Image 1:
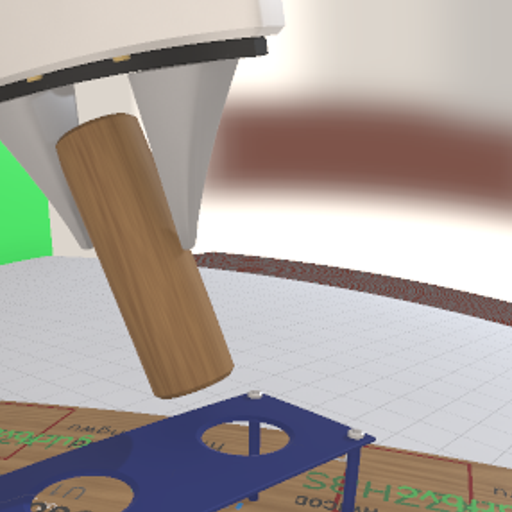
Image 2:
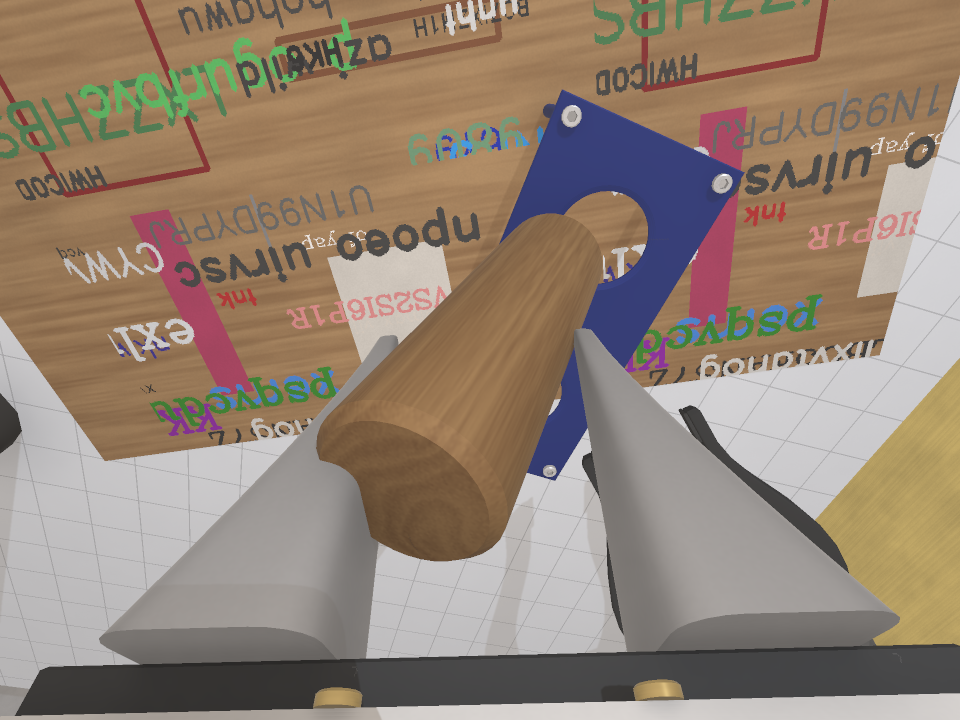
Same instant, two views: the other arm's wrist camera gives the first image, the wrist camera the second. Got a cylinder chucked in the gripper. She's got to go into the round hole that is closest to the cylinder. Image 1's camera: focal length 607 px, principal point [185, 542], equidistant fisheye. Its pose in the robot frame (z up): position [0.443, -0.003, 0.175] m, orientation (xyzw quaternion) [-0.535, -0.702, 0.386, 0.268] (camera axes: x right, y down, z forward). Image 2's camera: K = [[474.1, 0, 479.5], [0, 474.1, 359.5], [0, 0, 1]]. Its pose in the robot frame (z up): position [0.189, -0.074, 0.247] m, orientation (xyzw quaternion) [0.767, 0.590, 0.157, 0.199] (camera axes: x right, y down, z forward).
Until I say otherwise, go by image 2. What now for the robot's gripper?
Tilt the cylinder's rear end 20° right and 3° up in the image, pivoting on its tip. Shift the cylinder 19 mm right and 2 mm up in the image. Then slide it straight in.
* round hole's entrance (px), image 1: [245, 434]
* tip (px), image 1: [195, 384]
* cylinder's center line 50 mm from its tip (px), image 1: [145, 257]
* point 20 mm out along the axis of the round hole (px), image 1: [245, 382]
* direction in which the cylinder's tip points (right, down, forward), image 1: [0.35, 0.85, 0.40]
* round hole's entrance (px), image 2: [602, 240]
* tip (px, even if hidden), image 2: [552, 262]
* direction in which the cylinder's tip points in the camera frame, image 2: [0.34, -0.50, 0.80]
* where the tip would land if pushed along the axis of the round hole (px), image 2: [545, 247]
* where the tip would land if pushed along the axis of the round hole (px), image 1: [197, 426]
